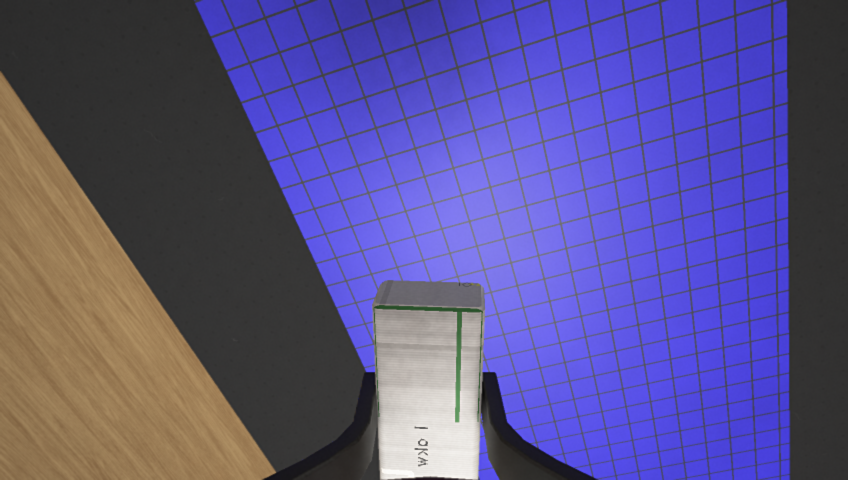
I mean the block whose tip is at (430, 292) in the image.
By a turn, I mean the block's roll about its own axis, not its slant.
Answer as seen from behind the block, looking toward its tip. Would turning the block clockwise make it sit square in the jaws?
yes

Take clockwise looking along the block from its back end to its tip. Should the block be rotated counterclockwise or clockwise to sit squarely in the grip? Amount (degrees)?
4° clockwise

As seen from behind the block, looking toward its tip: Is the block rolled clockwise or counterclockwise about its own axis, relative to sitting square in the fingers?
counterclockwise

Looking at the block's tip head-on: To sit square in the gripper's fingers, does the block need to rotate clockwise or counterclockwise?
counterclockwise

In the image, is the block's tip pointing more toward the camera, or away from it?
toward
